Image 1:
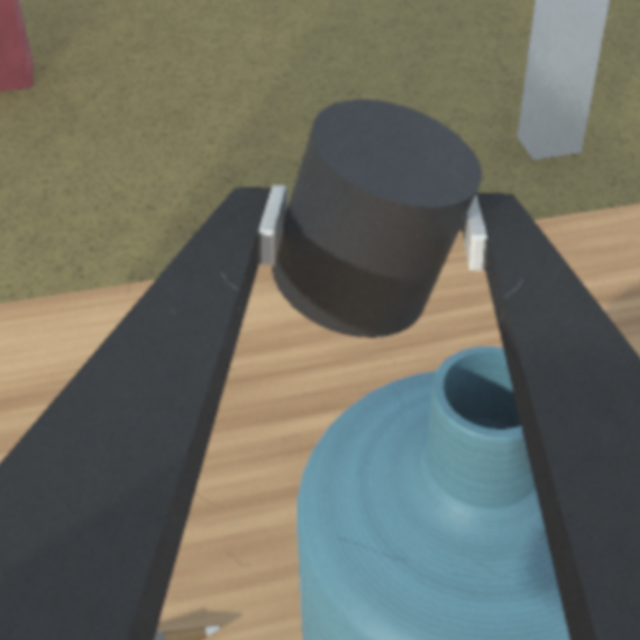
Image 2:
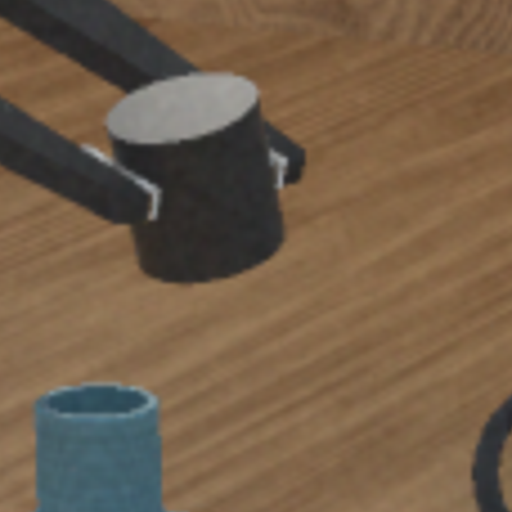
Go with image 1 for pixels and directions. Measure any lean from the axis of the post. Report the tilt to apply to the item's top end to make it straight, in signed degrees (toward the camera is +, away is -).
+2°
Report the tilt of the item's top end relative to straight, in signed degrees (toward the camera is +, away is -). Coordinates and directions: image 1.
-2°
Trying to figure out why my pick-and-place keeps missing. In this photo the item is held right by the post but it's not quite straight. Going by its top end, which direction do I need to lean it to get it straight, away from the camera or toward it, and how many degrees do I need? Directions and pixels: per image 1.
Toward the camera, 2°
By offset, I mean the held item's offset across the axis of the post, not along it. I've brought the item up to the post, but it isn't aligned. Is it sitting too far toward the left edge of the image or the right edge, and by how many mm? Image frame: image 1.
The left edge, 24.7 mm
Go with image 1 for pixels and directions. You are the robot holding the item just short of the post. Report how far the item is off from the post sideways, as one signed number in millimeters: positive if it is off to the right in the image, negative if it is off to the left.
-24.7 mm
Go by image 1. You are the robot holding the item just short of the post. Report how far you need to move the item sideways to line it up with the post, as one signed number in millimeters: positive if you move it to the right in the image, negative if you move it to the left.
+24.7 mm
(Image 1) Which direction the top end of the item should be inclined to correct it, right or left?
It should be inclined to the left.
